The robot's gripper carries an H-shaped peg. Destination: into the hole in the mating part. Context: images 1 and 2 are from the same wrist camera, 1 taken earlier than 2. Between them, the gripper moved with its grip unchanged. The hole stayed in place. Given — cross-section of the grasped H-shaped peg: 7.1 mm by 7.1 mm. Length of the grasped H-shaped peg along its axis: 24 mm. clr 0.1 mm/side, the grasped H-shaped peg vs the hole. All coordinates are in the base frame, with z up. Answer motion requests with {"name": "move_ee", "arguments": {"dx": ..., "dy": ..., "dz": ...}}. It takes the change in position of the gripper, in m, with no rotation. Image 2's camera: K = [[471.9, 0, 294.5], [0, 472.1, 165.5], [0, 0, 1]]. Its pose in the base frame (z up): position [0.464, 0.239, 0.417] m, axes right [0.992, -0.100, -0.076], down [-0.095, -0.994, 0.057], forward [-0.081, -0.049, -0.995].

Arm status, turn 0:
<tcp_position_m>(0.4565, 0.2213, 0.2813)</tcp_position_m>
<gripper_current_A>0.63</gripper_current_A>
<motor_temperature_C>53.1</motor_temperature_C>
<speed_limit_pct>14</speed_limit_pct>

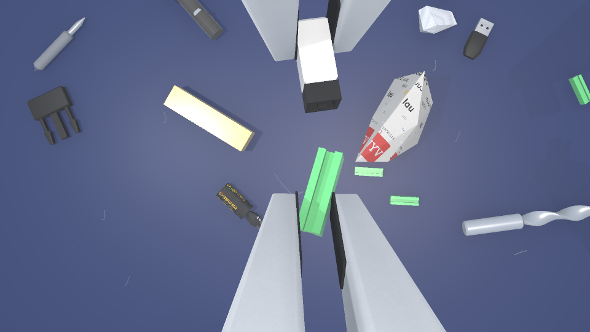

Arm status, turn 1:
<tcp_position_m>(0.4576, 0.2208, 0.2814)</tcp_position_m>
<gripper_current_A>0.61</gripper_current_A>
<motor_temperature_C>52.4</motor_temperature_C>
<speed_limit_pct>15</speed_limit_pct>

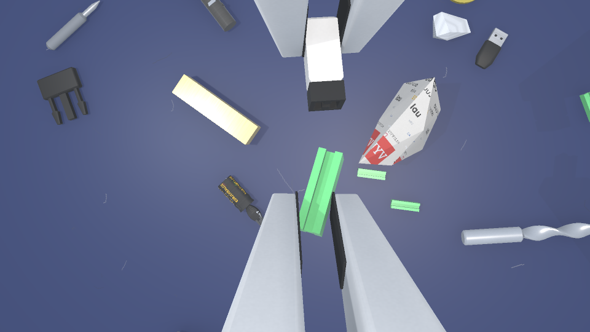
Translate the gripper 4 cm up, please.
{"name": "move_ee", "arguments": {"dx": 0.0000, "dy": 0.0000, "dz": 0.0400}}
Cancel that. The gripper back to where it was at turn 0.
{"name": "move_ee", "arguments": {"dx": -0.0011, "dy": 0.0005, "dz": -0.0001}}
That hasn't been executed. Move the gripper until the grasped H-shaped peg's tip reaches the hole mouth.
{"name": "move_ee", "arguments": {"dx": -0.0001, "dy": 0.0146, "dz": -0.0075}}
